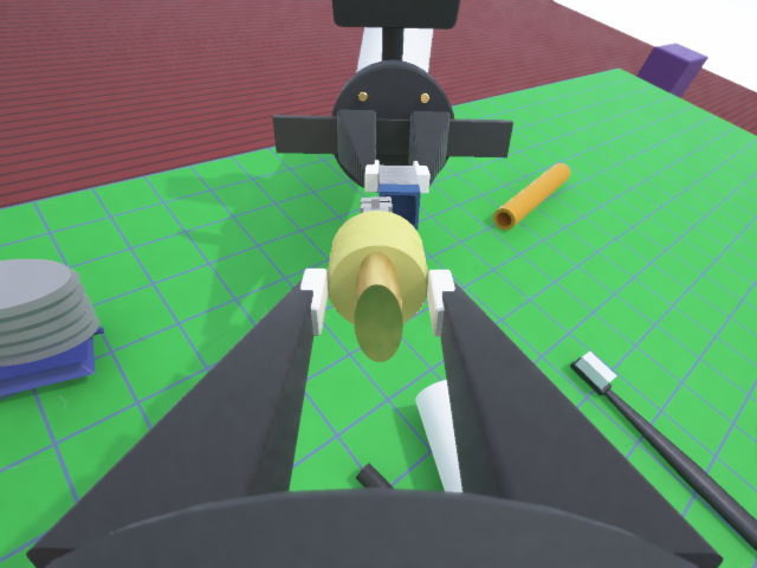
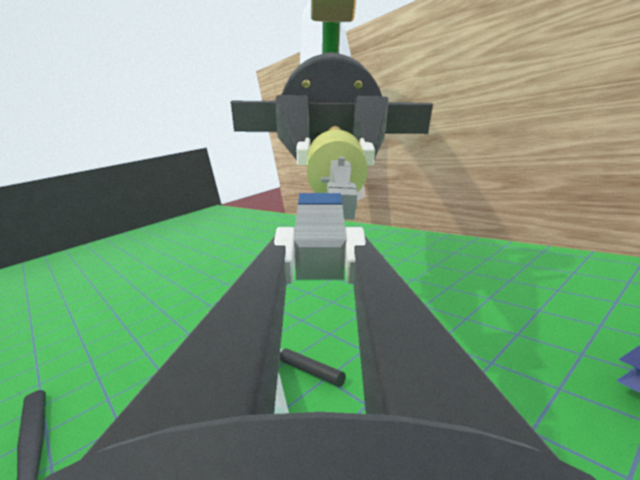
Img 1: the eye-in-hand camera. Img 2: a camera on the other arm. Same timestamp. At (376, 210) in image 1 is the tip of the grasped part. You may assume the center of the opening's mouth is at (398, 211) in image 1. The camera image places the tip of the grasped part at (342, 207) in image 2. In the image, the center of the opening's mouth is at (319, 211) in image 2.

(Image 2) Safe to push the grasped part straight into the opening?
Not yet. Twist the grasped part 3.2 degrees clockwise, as seen from its tail end. Move the grasped part 0.0085 m left. Then push it straight in.
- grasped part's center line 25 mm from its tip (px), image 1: (377, 241)
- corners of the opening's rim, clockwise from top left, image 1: (382, 194), (416, 195), (414, 227), (381, 226)
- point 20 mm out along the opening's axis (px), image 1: (401, 234)
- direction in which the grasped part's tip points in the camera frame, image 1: [-0.01, -0.54, 0.84]
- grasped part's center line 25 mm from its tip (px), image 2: (338, 180)
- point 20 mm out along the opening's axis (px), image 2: (319, 189)
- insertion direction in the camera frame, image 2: [0.00, 0.54, -0.84]
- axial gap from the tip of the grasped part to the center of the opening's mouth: 0.0019 m
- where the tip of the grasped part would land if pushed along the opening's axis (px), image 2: (342, 209)
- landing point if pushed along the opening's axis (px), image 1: (376, 208)
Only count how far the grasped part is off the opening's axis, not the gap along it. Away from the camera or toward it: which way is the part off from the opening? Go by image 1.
toward
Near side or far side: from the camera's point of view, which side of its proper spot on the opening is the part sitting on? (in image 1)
Near side
